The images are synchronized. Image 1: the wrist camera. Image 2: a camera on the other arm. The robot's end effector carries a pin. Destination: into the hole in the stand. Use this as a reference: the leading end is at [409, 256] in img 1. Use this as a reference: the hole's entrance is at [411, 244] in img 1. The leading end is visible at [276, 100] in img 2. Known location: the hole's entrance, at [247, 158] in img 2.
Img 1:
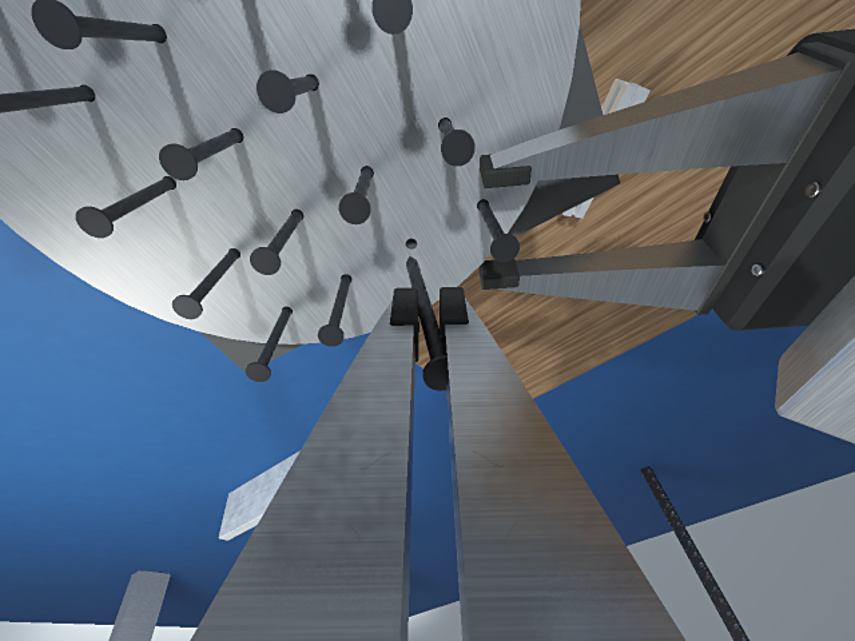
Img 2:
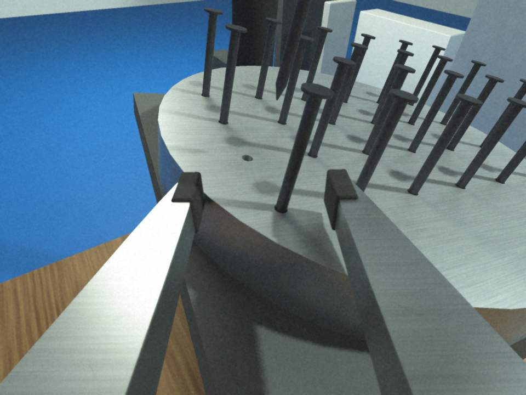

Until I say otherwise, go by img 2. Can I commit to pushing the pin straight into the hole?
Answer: Not yet. Tilt the pin's tail end 6.2° to the far side, pivoting on its leading end. Move the pin 6.7 mm left and 0.6 mm to the near side. Then push it straight in.
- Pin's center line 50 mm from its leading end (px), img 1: [432, 333]
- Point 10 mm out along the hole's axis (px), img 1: [411, 253]
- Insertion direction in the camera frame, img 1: [-0.04, -0.56, 0.83]
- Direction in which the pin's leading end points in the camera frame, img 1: [-0.15, -0.53, 0.84]
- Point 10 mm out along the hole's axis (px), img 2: [251, 137]
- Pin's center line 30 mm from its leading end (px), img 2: [300, 14]
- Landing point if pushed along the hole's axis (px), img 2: [262, 160]
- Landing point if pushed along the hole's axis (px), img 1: [409, 229]

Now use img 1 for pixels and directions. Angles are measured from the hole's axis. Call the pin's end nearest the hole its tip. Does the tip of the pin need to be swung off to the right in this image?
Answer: Yes.

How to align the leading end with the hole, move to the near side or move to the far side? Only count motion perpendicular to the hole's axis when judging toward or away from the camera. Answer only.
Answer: Far side

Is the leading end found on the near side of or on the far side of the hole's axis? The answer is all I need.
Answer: Near side
